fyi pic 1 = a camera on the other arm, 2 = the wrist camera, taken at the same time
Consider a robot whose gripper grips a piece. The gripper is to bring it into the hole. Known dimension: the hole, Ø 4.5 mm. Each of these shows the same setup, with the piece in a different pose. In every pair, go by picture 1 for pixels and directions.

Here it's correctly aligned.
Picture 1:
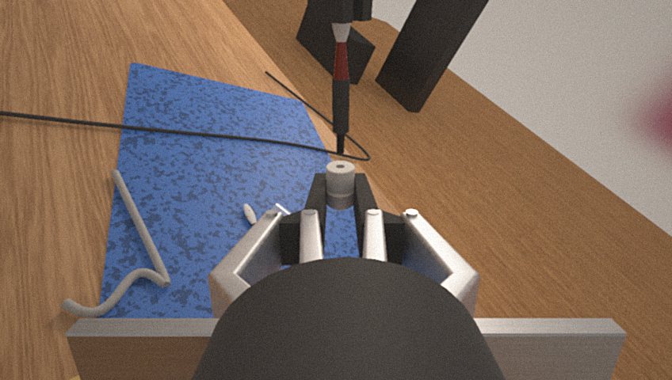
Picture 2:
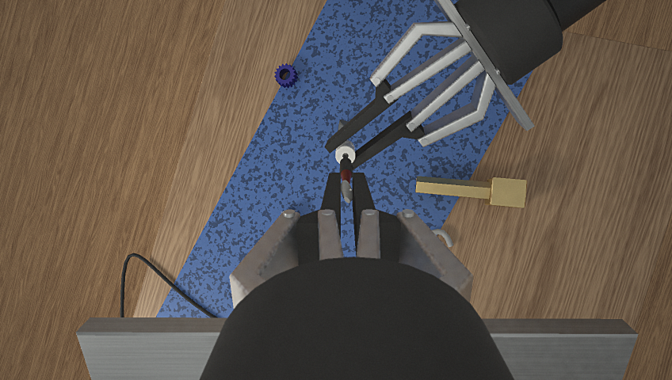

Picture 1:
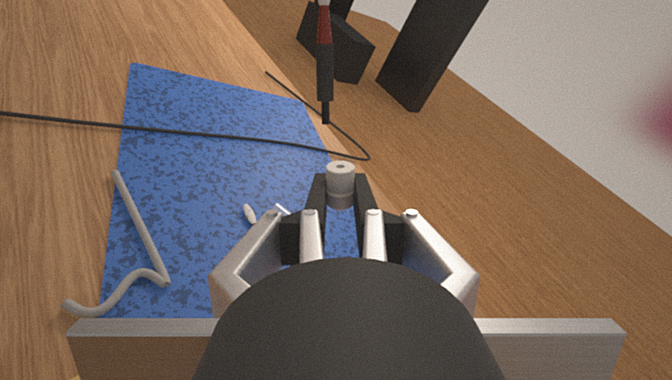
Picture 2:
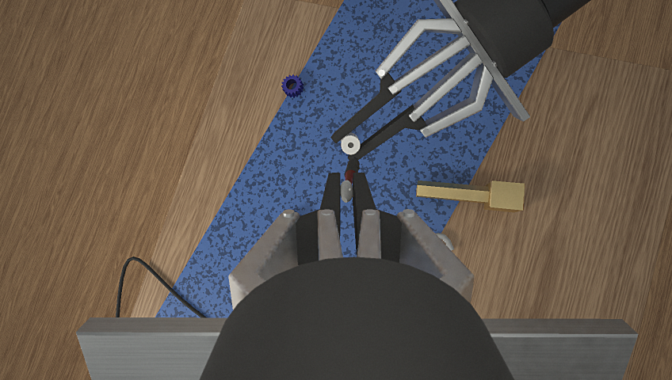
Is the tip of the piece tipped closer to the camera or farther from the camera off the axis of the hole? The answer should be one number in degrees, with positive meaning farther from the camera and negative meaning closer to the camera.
-8
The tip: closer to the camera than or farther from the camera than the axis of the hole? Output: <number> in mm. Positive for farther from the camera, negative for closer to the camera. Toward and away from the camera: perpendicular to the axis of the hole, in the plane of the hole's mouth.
3.0
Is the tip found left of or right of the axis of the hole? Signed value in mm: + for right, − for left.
-7.4
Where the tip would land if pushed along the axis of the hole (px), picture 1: [326, 163]
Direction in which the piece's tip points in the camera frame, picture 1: [0.00, 0.92, 0.38]
